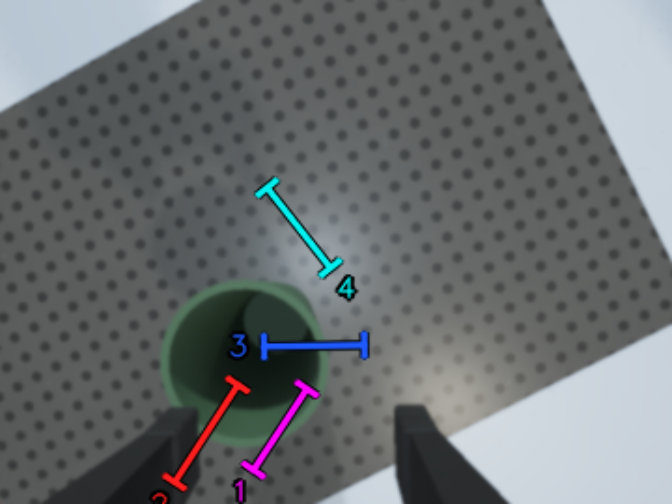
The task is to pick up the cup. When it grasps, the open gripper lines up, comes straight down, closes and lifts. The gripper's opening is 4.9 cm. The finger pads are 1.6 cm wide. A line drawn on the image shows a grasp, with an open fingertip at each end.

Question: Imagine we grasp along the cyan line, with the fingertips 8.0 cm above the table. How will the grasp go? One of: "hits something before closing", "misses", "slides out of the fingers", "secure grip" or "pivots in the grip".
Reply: misses
